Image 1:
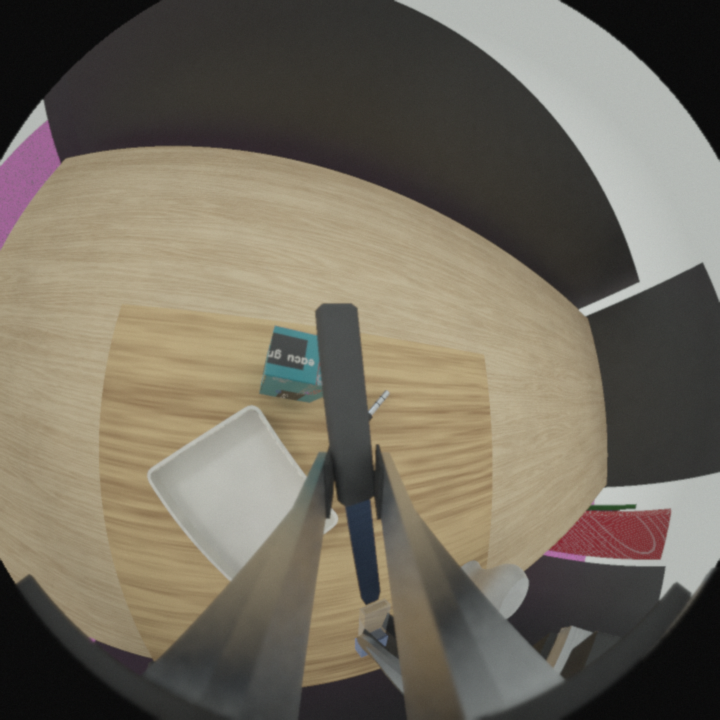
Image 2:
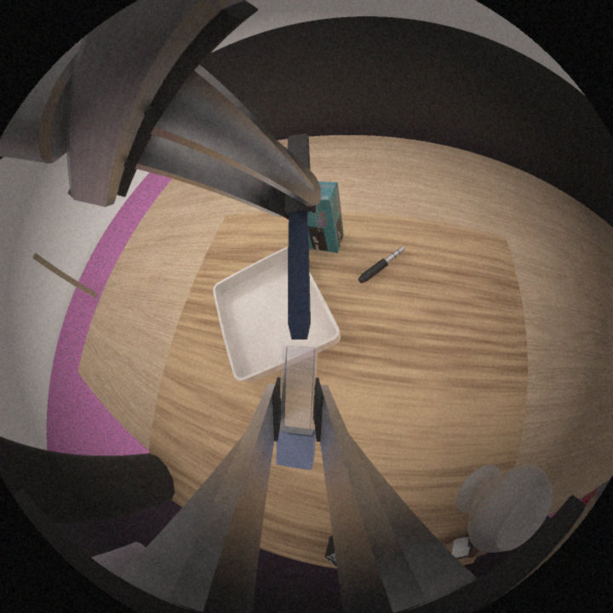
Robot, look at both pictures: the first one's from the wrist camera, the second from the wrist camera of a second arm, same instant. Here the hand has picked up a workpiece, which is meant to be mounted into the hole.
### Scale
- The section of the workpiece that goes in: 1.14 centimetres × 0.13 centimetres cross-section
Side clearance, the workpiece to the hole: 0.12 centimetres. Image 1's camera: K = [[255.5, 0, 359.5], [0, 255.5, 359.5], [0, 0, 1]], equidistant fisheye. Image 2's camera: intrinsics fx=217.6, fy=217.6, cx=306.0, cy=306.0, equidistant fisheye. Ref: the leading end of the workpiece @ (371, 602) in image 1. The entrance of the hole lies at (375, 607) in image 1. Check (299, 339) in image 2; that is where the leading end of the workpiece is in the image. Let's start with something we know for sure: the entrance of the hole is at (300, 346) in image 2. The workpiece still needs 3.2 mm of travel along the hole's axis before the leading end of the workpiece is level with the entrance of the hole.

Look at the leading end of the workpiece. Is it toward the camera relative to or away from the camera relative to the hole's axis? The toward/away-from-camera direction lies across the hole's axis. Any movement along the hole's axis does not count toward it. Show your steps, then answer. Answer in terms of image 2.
Image 2: tip at (299, 339), hole at (300, 346)
Image 1: tip at (371, 602), hole at (375, 607)
Let g be the gap along the axis, d the offset away from image 2's camera, and s the offset to the right in image 2
s ≈ -0.6 mm
In image 2 it looks 3.4 mm out along the axis: 0.99 g + 0.1 d = 3.4
In image 1 it looks -2.1 mm across the axis (right is positive): -0.73 d + 0.68 s = -2.1
Solving: g = 3.2 mm, d = 2.3 mm
Answer: Away
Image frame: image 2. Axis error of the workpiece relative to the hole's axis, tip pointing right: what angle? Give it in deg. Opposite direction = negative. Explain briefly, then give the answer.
Tip at (299, 339)
50 mm back along its center line: (298, 245)
If it were straight, that would be at (304, 241)
The difference has a component of 5.8 px left
At about 1.88 px/mm, that's 5.8 / 1.88 = 3.1 mm
Its rear end leans asin(3.1 / 50) = 4° that way, so its tip points right
Answer: 4
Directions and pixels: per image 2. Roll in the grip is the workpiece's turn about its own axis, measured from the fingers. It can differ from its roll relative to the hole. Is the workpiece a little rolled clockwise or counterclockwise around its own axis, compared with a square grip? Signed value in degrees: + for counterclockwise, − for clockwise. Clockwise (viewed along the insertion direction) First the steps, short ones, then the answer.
Across its tip, its midline runs from (291, 339) to (307, 339)
Square in the fingers, that would run from (293, 339) to (305, 339)
So it's rolled about 26° counterclockwise
Answer: 26
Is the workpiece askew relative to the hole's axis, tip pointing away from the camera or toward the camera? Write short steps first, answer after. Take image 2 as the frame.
Tip at (299, 339)
50 mm back along its center line: (298, 245)
If it were straight, that would be at (304, 241)
The difference has a component of 3.9 px away from the camera
At about 0.67 px/mm, that's 3.9 / 0.67 = 5.8 mm
Its rear end leans asin(5.8 / 50) = 7° that way, so its tip points toward the camera
Answer: Toward
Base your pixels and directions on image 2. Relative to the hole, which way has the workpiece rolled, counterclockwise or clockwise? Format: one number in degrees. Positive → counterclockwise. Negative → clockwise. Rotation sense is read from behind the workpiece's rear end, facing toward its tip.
-1
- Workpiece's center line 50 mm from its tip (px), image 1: (363, 541)
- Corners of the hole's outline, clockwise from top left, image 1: (362, 609), (384, 600), (387, 604), (366, 613)
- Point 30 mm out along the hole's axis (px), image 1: (378, 577)
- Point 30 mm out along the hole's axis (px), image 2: (303, 284)
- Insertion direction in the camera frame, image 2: [-0.05, 1.00, -0.08]
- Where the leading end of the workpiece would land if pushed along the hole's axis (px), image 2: (299, 346)
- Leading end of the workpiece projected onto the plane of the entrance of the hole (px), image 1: (371, 605)
